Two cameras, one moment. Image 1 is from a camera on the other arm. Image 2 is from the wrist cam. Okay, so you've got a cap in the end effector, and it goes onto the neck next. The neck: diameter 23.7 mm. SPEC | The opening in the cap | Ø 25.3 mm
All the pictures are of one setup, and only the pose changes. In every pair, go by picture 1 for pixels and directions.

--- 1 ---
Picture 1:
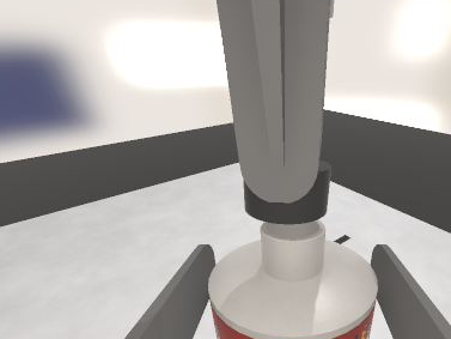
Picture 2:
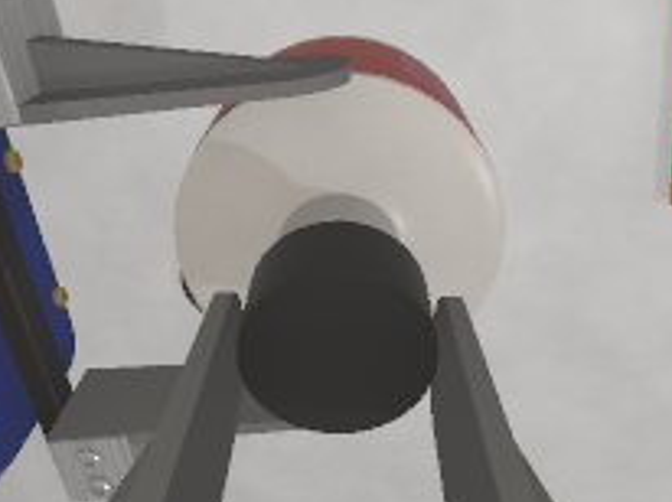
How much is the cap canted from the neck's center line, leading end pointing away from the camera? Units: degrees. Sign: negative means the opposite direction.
0
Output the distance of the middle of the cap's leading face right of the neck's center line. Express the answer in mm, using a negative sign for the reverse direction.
-2

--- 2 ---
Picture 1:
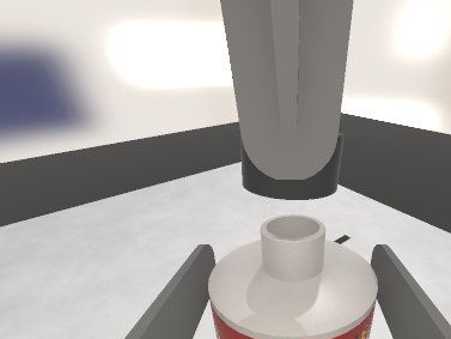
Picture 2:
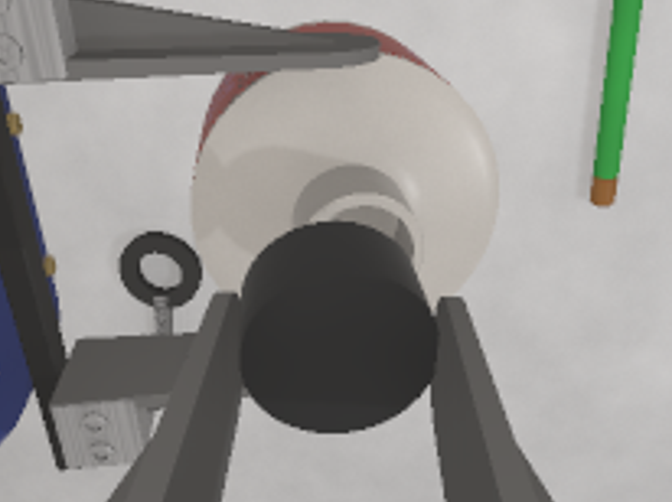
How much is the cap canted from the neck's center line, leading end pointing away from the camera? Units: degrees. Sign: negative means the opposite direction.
0
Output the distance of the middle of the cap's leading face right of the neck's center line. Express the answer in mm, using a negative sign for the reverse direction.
-1

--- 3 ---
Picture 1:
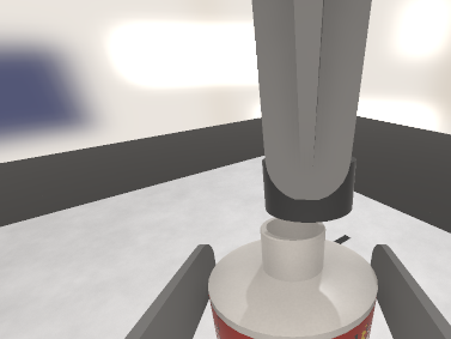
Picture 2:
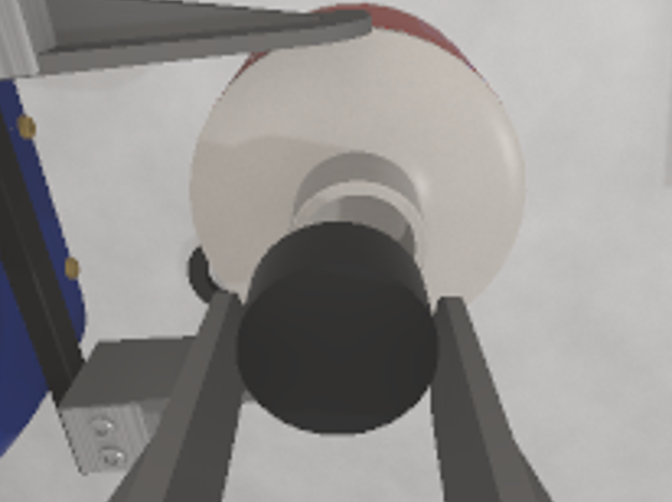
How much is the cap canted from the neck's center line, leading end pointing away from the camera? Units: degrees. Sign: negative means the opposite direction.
-1
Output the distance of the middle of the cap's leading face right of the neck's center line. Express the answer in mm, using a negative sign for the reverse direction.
+5

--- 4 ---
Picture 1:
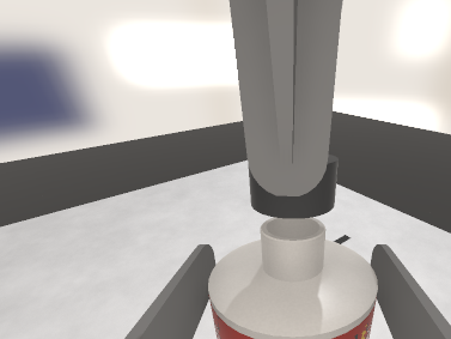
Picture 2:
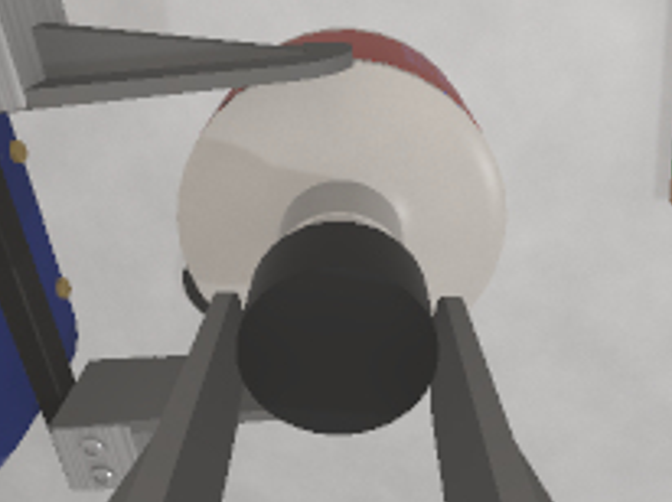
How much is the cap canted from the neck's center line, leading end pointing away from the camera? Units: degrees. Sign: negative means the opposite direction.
0
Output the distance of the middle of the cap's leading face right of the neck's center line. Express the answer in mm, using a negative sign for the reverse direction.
0

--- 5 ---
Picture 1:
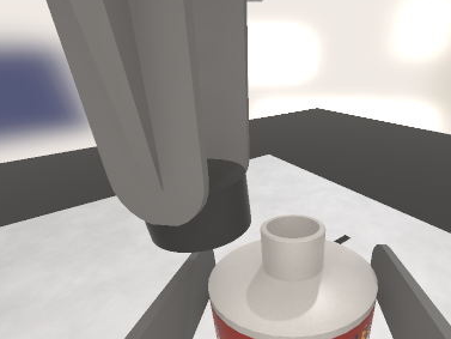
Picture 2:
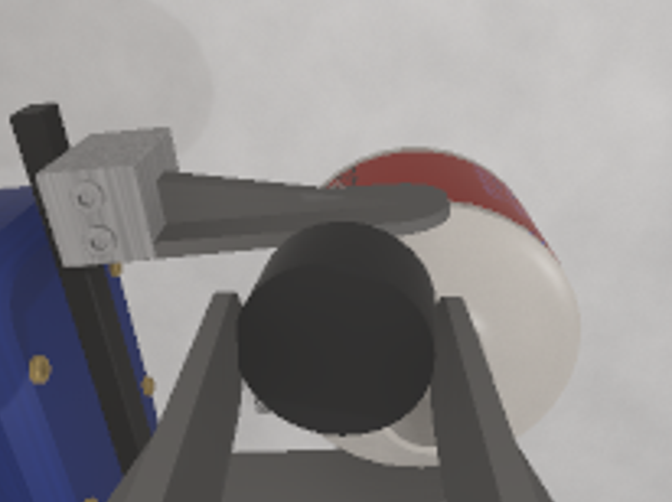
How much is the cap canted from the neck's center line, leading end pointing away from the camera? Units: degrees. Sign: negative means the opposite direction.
+7
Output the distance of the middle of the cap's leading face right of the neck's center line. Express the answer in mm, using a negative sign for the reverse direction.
-29
